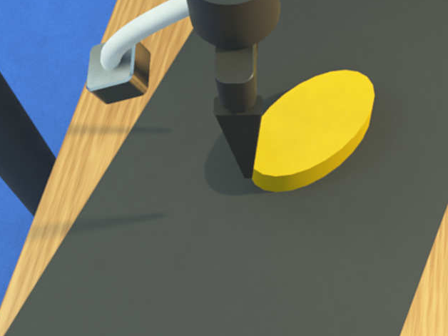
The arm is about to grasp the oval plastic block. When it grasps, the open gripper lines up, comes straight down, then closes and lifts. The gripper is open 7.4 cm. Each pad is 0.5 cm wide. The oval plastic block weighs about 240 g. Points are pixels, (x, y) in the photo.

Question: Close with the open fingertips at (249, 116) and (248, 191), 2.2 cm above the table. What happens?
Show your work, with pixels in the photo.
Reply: Way in: clear.
The fingers overlap it by 1.1 cm from their tips.
They only catch its edge, so the first finger pushes it aside.
Answer: A finger catches its edge, and pushes it aside.
